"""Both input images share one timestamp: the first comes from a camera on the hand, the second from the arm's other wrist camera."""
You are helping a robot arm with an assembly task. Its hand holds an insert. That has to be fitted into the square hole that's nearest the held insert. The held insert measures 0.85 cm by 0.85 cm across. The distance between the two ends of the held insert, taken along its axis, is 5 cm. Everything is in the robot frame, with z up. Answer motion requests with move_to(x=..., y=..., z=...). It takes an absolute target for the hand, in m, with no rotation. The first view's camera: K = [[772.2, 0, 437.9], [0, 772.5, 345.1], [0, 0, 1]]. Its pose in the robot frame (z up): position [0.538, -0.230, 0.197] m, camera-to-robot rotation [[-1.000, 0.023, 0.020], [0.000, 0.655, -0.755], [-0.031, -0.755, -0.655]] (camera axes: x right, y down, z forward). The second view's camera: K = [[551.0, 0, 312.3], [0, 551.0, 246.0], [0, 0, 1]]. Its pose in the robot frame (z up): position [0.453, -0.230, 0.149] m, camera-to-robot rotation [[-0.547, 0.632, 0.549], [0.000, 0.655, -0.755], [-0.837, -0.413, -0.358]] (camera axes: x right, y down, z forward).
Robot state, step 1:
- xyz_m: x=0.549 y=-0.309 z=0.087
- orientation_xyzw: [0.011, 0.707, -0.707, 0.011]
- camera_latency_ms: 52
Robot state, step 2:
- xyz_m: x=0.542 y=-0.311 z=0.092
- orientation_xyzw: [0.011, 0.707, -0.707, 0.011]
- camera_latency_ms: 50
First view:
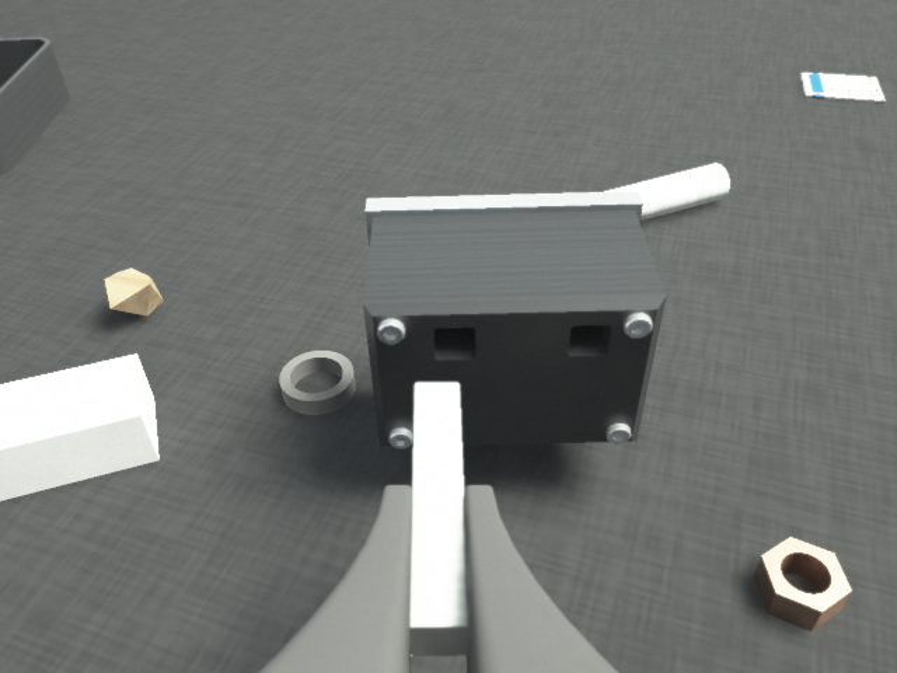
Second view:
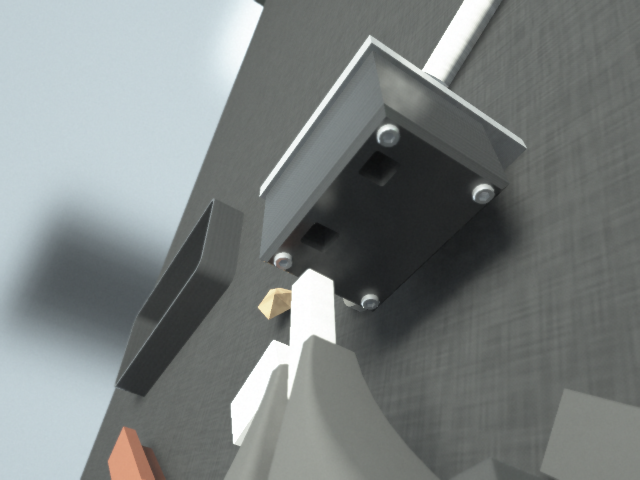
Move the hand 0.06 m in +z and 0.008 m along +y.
move_to(x=0.542, y=-0.303, z=0.152)
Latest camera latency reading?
50 ms
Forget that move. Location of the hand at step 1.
x=0.549 y=-0.309 z=0.087
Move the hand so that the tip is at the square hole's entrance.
move_to(x=0.538, y=-0.327, z=0.092)
